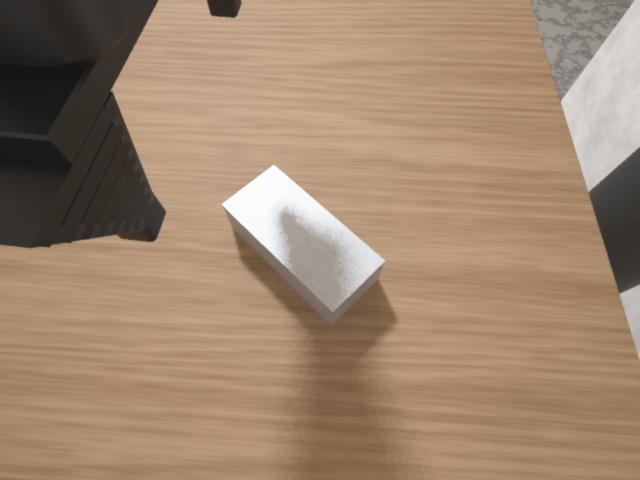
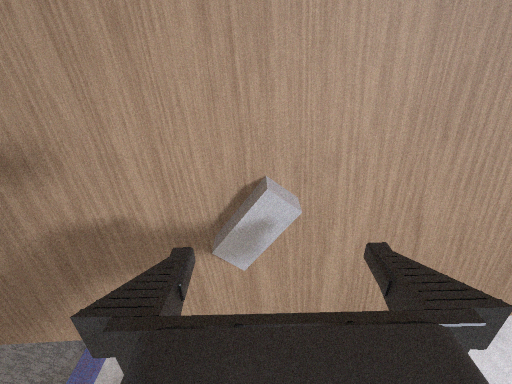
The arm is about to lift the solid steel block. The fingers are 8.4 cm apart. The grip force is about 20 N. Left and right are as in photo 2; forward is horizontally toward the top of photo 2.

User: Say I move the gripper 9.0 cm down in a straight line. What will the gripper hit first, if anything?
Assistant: The table
